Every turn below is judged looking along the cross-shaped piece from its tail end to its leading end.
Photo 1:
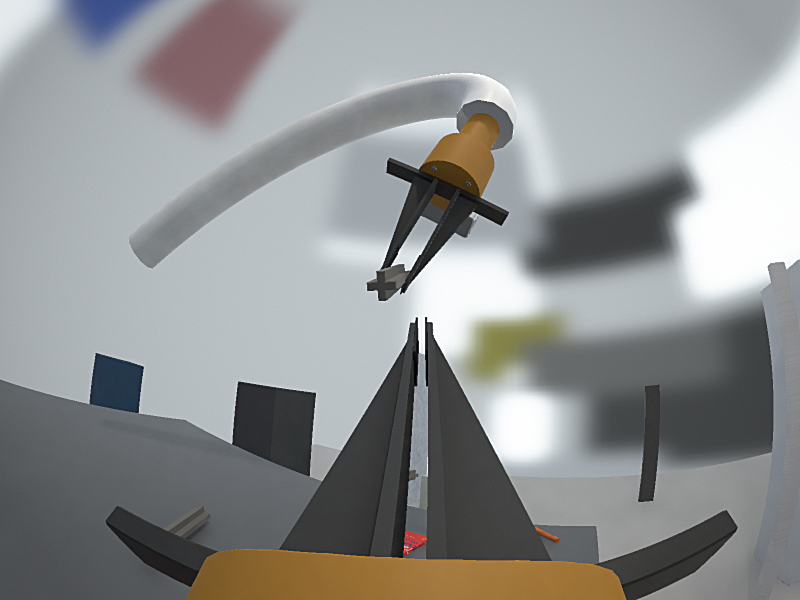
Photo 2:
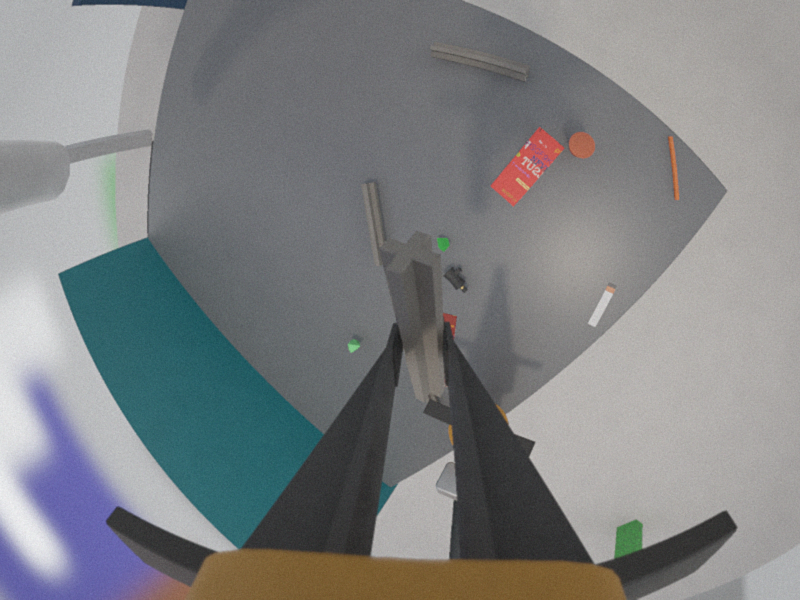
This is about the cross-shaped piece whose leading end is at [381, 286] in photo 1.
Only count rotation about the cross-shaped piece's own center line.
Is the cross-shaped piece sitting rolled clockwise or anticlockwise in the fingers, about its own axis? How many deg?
clockwise, 29.4 degrees

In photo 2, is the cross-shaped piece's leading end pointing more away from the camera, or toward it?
away

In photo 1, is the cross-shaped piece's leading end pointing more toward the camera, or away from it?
toward
